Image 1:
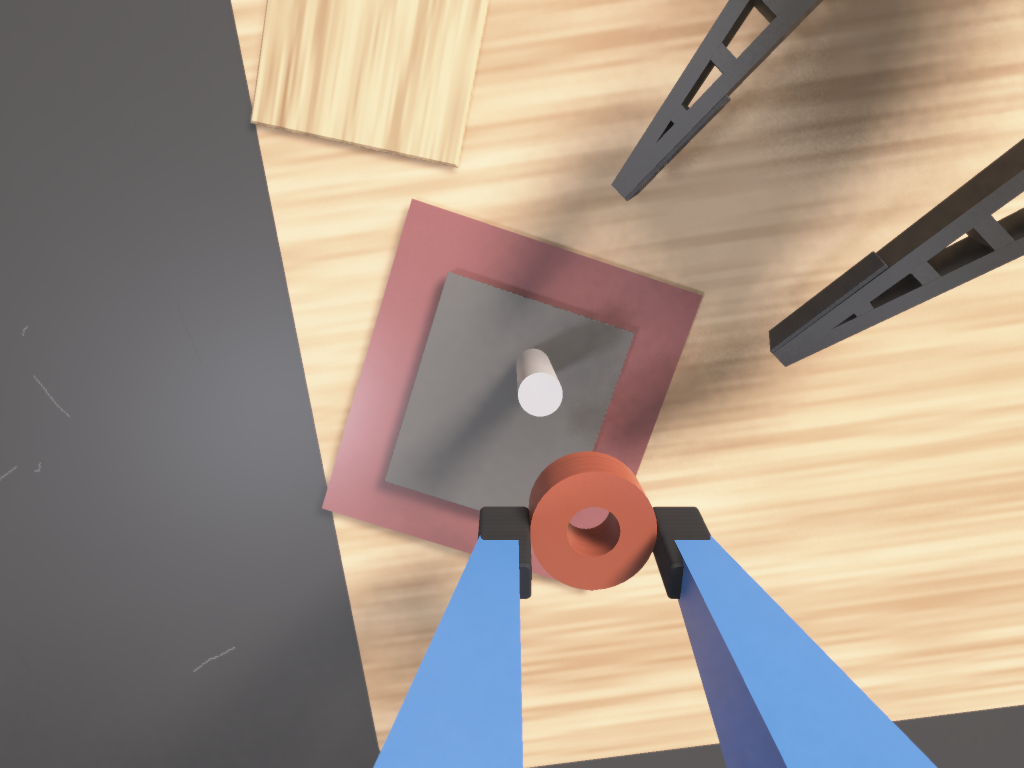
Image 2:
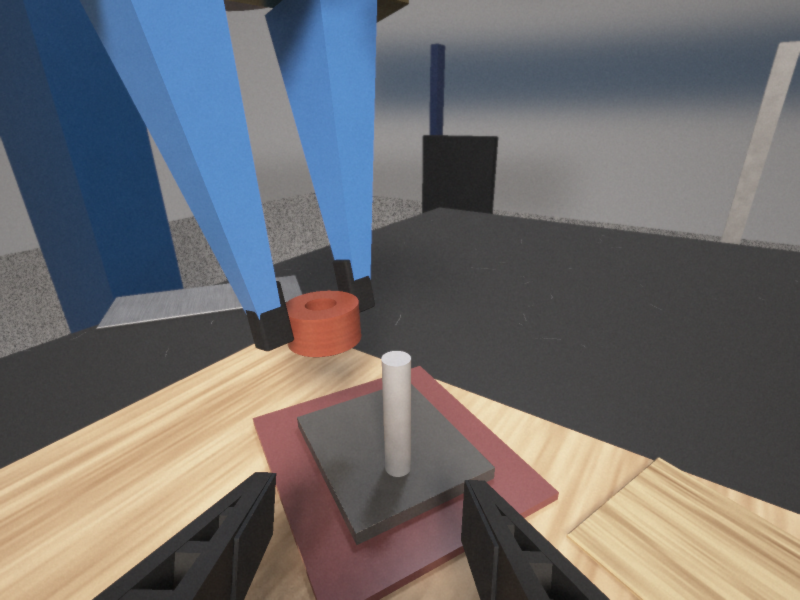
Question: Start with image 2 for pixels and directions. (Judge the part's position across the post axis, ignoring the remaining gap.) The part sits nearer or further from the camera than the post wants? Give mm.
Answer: Further, 13 mm.

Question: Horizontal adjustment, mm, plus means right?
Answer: 25 mm

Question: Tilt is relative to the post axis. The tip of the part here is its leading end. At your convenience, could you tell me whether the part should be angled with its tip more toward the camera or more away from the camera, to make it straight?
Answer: Away
